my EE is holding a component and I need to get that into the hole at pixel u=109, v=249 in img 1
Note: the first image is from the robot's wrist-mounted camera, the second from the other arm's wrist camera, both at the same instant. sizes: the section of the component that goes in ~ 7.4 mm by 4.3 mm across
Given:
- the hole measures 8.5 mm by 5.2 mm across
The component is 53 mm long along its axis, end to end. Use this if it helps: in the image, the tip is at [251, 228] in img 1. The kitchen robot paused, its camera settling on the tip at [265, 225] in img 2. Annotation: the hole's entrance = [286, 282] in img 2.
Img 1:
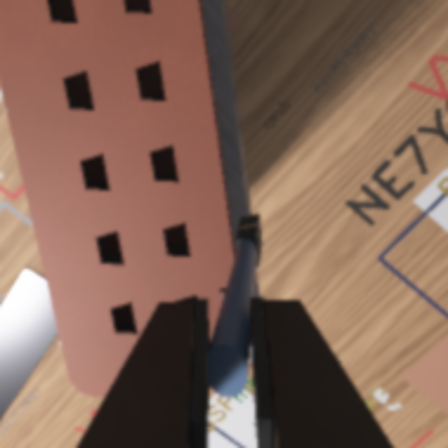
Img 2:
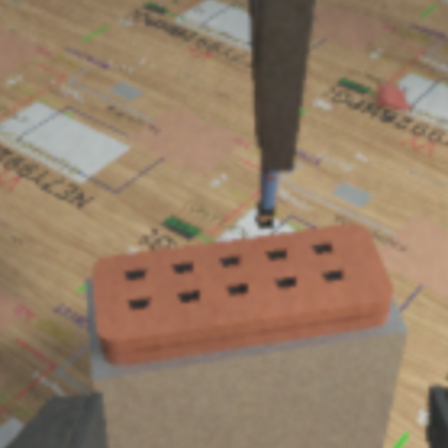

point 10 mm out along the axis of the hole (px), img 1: [103, 269]
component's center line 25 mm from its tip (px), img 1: [241, 284]
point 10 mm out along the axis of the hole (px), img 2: [286, 263]
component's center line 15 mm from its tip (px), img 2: [267, 198]
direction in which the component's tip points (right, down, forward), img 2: [-0.05, 0.59, 0.80]
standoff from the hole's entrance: 0 mm
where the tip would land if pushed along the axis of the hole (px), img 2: [265, 226]
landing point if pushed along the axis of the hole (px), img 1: [251, 227]

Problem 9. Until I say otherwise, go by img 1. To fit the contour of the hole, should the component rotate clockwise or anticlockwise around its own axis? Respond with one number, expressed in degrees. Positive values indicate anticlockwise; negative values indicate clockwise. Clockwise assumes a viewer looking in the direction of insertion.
2

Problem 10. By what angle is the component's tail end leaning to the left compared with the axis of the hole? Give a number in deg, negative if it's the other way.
6

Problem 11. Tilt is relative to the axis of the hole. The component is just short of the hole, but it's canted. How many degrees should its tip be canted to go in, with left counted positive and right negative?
+6°

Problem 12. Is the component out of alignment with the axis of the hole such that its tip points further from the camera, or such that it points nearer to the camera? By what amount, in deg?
3° nearer

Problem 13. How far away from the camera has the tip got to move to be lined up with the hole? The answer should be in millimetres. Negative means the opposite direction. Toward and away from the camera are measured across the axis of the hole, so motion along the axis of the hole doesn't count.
9
